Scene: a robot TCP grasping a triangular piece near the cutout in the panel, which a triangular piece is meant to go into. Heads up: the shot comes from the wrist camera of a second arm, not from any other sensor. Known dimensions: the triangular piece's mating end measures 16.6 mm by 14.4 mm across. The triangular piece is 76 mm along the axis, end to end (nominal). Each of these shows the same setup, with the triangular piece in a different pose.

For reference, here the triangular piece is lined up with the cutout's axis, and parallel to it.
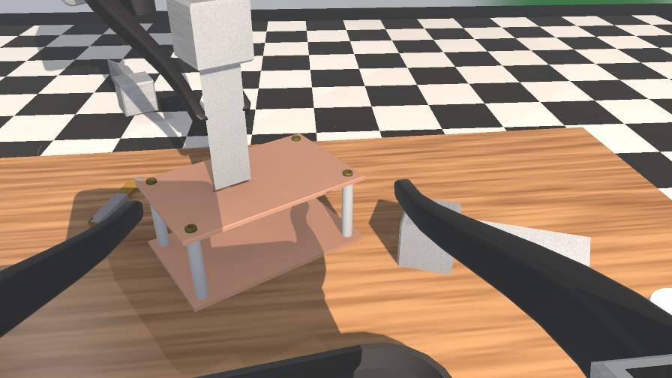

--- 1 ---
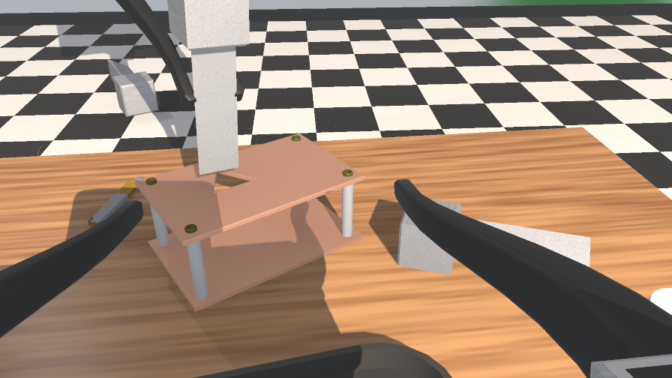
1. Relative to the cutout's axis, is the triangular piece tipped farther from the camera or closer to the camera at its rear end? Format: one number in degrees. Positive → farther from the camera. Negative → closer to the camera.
-1.2
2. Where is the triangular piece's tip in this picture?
x=215, y=165
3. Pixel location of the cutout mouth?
x=228, y=180

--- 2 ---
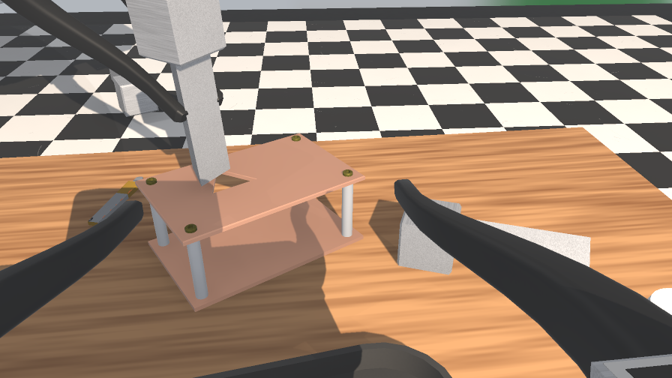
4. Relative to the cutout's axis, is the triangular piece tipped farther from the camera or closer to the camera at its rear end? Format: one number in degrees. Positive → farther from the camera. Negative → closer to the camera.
-1.2
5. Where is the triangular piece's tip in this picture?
x=208, y=174
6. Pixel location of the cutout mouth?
x=228, y=180

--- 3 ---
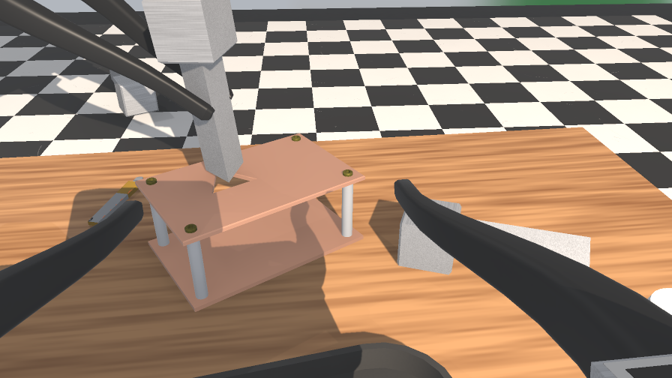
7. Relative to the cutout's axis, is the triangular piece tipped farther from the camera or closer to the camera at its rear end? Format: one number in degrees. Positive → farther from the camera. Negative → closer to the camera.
-1.7
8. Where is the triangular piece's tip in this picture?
x=226, y=171
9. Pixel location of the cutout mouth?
x=228, y=180

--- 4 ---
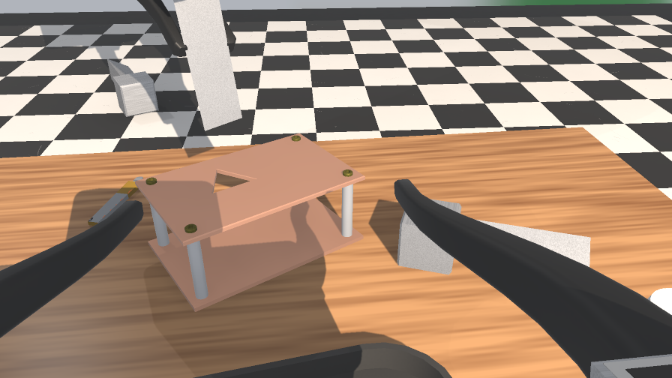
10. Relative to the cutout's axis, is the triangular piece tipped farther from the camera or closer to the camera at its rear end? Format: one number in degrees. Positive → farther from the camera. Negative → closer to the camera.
-0.9
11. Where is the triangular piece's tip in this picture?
x=218, y=120
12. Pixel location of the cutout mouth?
x=228, y=180
